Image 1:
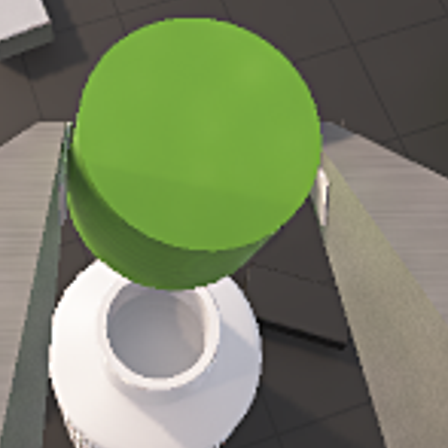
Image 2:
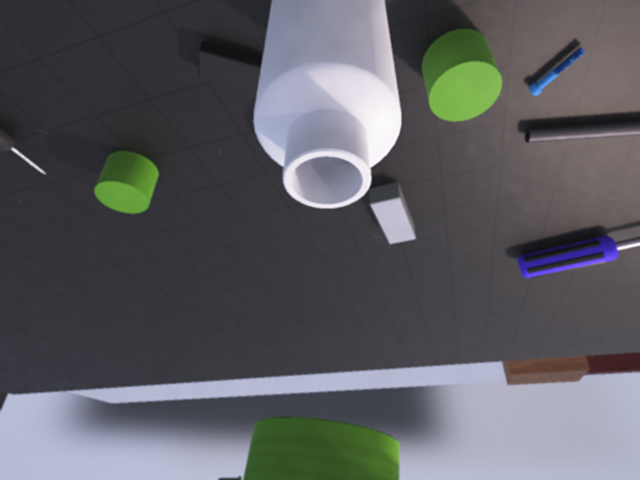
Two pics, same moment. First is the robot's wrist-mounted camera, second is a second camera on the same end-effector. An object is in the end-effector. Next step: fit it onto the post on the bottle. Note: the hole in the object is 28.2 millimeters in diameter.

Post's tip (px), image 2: (326, 182)

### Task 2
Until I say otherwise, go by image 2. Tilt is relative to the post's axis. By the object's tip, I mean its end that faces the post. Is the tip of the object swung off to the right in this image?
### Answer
Yes.

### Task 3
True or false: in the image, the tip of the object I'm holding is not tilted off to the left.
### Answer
True
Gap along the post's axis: 68.0 mm
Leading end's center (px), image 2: (325, 435)

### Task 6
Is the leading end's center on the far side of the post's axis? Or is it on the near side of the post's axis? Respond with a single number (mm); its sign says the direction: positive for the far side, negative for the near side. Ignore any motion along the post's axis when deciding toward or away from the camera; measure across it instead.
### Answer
+5.8
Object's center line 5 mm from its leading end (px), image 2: (323, 461)
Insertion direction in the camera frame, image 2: [0.01, -0.84, 0.54]
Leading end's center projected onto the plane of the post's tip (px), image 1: (156, 297)
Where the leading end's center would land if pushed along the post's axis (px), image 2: (327, 194)
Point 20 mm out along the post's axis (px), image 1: (161, 301)
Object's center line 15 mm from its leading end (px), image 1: (187, 154)
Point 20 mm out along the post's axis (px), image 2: (326, 237)
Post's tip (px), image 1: (158, 325)

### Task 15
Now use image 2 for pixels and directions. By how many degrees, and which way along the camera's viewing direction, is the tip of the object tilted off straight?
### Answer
3.4° away from the camera

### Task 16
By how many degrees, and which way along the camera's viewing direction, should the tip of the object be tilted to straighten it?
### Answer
3.4° toward the camera
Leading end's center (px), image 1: (170, 185)
